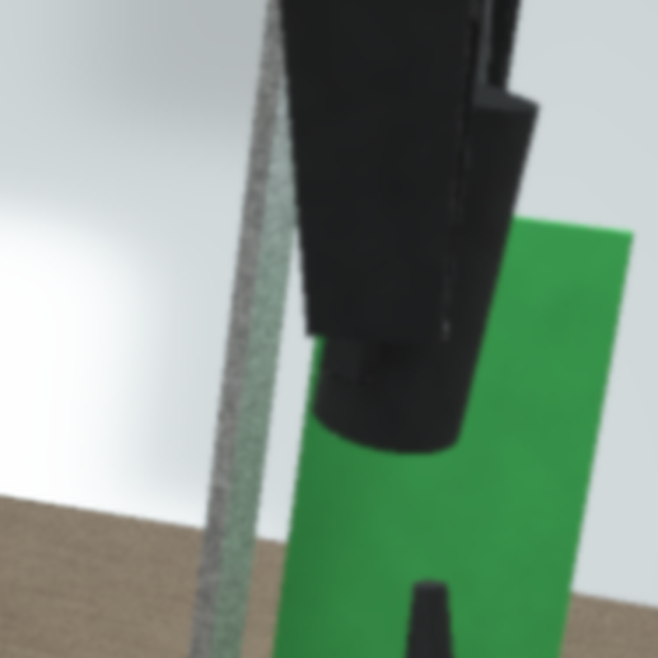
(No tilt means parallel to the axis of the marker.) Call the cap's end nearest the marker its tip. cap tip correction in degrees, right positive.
11
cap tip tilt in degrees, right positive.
-11
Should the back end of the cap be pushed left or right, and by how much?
Left, 11°
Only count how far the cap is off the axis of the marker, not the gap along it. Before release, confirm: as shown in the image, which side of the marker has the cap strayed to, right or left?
Left
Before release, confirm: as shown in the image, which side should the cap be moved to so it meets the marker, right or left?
Right
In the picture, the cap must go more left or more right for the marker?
More right
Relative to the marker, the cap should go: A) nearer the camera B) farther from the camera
A
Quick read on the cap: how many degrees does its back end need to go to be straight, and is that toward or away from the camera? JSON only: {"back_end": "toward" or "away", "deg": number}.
{"back_end": "away", "deg": 14}
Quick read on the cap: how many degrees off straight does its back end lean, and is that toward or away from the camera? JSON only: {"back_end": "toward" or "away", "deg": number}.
{"back_end": "toward", "deg": 14}
